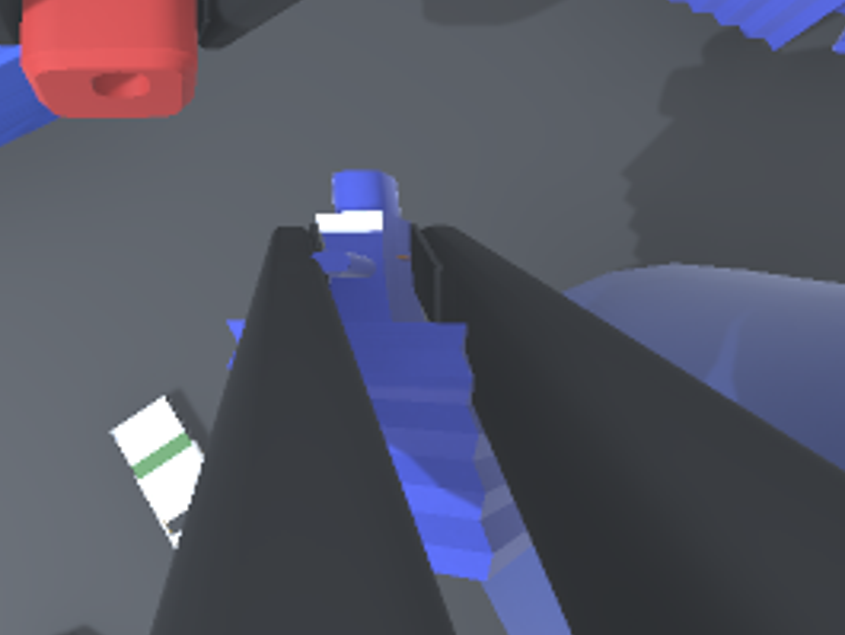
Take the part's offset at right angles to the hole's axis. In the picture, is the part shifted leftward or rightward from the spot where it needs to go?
It's shifted rightward.
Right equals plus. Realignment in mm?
-34 mm
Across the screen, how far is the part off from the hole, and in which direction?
34 mm to the right
